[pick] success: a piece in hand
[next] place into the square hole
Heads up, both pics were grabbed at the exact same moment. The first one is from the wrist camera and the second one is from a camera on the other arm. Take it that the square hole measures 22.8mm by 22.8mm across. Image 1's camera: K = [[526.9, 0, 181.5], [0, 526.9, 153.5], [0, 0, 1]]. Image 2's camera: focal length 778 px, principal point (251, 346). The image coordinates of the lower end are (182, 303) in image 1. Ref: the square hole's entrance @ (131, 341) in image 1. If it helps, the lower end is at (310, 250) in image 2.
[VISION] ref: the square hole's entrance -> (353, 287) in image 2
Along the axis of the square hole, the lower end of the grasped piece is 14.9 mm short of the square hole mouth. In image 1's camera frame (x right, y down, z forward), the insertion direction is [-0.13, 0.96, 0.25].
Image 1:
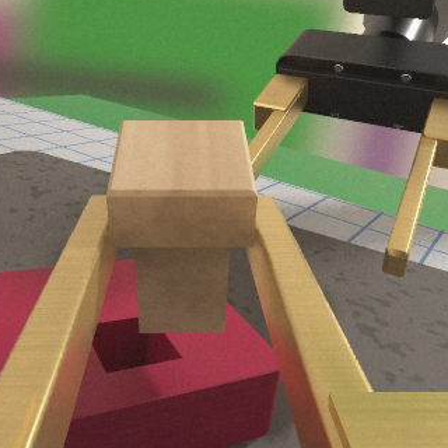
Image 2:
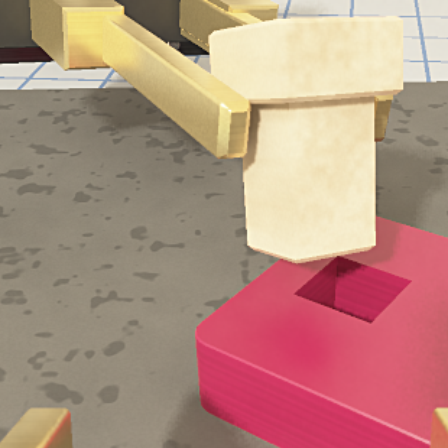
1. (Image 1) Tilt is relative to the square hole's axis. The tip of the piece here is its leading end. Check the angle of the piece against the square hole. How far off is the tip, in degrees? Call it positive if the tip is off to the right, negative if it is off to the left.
+6°
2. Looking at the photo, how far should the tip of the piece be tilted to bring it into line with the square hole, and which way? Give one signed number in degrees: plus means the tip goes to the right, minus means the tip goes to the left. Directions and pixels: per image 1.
-6°
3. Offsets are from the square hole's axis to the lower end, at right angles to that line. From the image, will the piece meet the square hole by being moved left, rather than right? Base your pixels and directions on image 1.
Yes
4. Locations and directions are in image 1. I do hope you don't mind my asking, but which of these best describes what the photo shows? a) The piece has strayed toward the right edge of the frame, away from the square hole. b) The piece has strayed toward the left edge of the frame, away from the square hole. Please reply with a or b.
a
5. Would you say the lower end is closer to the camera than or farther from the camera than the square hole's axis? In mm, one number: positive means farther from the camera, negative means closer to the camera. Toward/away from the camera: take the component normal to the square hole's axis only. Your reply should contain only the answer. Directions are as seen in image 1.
-1
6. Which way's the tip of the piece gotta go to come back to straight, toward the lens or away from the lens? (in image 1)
Toward
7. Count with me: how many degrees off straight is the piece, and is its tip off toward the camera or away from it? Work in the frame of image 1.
19 degrees, away from the camera.
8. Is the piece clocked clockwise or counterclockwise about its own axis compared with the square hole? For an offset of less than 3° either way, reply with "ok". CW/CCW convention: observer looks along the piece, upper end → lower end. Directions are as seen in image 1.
Clockwise
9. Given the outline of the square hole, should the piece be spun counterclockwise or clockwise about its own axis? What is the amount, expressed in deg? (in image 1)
Counterclockwise, 25°
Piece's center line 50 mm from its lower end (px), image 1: (182, 157)
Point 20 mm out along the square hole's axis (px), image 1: (138, 280)
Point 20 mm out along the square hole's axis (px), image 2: (358, 220)
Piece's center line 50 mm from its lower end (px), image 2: (302, 31)
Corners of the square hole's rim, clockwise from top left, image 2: (293, 294), (337, 255), (412, 280), (371, 323)
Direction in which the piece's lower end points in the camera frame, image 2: [0.06, 0.94, 0.32]
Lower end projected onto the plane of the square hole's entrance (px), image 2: (308, 299)
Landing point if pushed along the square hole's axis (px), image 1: (175, 348)
